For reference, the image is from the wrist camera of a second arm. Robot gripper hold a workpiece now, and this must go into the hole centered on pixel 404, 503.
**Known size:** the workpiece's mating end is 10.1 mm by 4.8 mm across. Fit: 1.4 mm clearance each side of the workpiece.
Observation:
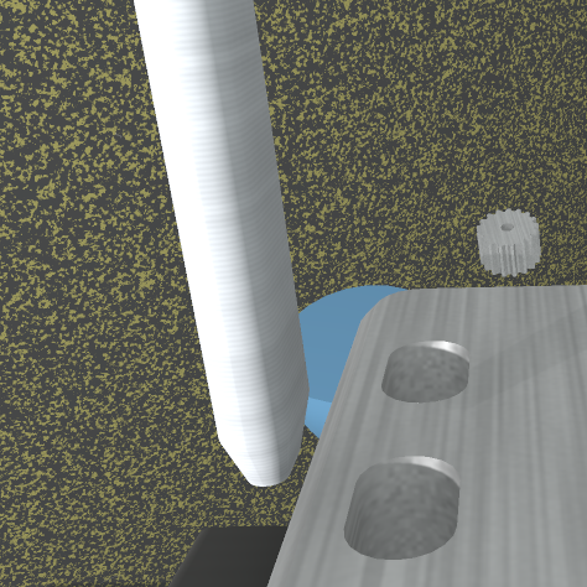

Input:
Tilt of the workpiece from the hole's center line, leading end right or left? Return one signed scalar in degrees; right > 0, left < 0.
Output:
1
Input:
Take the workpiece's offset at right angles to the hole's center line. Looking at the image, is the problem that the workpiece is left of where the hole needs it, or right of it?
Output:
It's left of it.
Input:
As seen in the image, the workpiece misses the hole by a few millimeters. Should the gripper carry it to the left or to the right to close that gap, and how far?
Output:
To the right, 8.5 mm
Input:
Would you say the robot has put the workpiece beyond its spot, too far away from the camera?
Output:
Yes
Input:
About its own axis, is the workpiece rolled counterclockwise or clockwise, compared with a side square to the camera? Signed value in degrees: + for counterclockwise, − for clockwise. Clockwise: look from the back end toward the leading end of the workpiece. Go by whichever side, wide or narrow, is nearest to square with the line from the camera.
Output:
-18
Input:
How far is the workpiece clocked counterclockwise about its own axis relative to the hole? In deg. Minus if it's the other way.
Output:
-1
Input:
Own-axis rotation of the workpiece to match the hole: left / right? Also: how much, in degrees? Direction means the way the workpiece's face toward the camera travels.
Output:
Right, 1 degree
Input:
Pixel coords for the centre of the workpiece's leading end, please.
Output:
x=274, y=463
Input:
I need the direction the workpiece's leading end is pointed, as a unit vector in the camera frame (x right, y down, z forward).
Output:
[0.04, 0.91, 0.42]
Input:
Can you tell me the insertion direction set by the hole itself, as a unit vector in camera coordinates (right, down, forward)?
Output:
[0.02, 0.91, 0.42]
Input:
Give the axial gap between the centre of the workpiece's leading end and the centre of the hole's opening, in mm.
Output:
2.2 mm
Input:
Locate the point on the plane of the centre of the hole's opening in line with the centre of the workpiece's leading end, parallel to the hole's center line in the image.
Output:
x=278, y=489
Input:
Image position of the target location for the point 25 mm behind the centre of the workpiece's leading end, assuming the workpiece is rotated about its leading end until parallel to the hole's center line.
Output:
x=222, y=98
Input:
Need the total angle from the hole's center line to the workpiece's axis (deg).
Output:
1 degree
